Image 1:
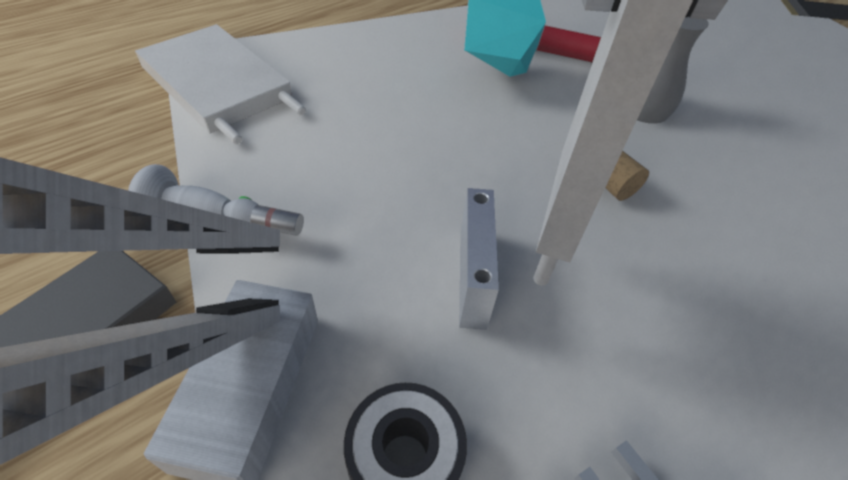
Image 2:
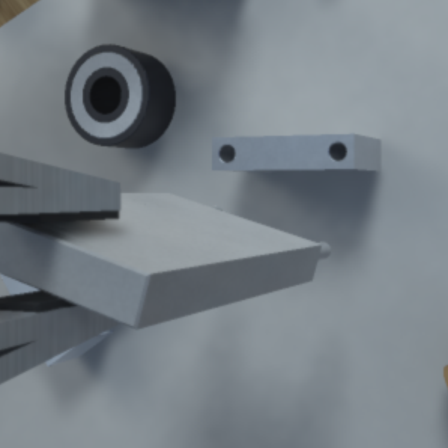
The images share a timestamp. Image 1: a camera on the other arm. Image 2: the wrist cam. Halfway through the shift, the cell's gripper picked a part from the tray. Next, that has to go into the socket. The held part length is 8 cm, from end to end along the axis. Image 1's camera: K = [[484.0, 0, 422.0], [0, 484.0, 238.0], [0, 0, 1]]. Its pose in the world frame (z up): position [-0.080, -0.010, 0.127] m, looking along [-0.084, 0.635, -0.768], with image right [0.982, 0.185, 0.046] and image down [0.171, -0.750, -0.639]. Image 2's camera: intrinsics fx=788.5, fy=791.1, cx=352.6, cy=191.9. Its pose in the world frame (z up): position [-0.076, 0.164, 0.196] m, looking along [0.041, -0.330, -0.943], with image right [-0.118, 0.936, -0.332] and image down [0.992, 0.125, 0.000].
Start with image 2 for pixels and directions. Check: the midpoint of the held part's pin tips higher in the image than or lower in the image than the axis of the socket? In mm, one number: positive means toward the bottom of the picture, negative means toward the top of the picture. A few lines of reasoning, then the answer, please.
Tip at [269, 232], socket at [280, 152]
Gap along the axis ≈ 2.1 mm
Pushed straight in, it lands at [272, 231]
Its miss has a component of 78.9 px toward the bottom of the picture
Scale that way ≈ 4.12 px/mm
Offset = 78.9 / 4.12 = 19.2 mm
So: 19.2

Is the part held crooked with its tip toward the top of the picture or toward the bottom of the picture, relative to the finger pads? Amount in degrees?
0°

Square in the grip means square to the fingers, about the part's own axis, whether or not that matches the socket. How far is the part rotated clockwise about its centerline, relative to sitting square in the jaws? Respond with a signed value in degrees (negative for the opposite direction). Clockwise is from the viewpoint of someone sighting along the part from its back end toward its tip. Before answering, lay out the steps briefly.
Across its tip, its midline runs from [267, 239] to [271, 224]
Square in the fingers, that would run from [269, 240] to [269, 223]
So it's rolled about 16° clockwise
So: 16

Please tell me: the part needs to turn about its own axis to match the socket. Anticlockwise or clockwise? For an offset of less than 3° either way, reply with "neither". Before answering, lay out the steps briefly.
Across its tip, its midline runs from [267, 239] to [271, 224]
Matched to the socket, that would run from [269, 240] to [269, 223]
So it's rolled about 16° clockwise
So: Anticlockwise

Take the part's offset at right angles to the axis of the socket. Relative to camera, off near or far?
Far

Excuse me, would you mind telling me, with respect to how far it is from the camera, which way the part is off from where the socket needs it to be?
Too far from the camera

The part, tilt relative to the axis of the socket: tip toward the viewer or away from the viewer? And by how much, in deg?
0°

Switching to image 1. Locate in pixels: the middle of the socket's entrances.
[481, 234]

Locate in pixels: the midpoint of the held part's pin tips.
[550, 240]

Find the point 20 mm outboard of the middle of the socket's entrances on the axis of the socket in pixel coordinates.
[492, 184]

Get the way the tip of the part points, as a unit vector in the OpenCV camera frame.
[-0.05, 0.64, 0.77]

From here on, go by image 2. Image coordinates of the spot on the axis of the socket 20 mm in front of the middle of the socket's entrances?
[242, 148]

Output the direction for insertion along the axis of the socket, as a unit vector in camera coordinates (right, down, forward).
[0.33, 0.00, 0.94]

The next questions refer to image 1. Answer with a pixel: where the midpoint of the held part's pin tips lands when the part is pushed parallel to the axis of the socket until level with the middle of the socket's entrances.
[548, 245]
